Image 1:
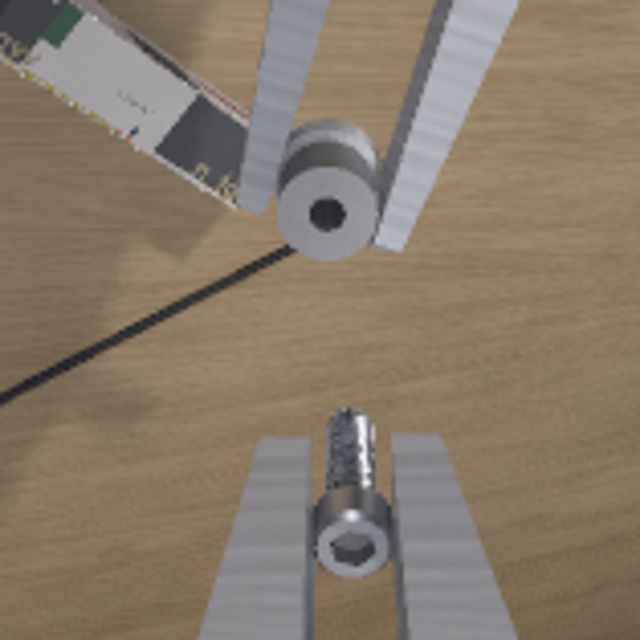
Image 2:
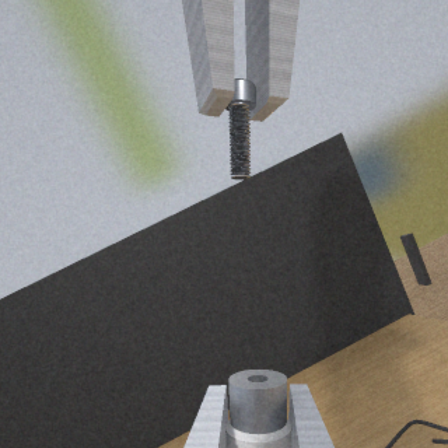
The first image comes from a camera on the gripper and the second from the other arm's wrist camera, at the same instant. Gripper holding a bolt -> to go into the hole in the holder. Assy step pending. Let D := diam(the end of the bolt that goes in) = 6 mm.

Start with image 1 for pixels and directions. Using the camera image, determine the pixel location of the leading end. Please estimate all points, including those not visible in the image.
[349, 425]
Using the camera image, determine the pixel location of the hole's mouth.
[327, 214]
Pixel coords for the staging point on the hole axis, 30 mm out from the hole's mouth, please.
[327, 292]
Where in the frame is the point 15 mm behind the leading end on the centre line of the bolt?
[351, 498]
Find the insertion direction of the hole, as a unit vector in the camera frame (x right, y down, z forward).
[-0.01, -0.44, 0.90]
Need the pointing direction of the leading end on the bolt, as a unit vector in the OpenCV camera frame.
[-0.01, -0.44, 0.90]
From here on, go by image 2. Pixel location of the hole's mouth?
[257, 378]
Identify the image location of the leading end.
[240, 178]
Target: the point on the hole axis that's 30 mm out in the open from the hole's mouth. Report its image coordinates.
[256, 281]
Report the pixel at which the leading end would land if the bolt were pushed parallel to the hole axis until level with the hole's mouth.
[244, 375]
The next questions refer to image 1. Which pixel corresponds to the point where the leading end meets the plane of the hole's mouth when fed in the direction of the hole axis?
[343, 238]
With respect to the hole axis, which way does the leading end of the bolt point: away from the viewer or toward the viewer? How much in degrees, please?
0 degrees
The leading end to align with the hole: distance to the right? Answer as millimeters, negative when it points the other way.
-2.9
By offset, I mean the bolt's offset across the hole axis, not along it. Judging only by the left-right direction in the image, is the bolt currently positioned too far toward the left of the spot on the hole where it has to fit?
No
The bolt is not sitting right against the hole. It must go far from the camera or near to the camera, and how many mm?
Near to the camera, by 4.7 mm.
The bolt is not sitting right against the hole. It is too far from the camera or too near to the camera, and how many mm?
Too far from the camera, by 4.7 mm.
